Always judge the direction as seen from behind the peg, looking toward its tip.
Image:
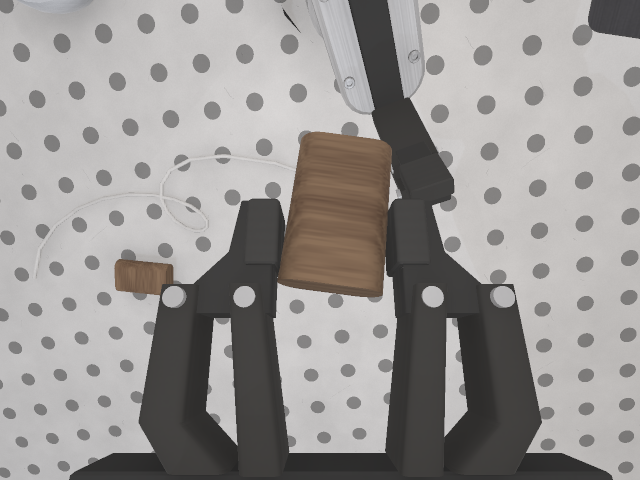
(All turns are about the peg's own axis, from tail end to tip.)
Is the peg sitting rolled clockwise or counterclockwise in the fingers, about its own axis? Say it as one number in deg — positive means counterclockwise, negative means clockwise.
-3
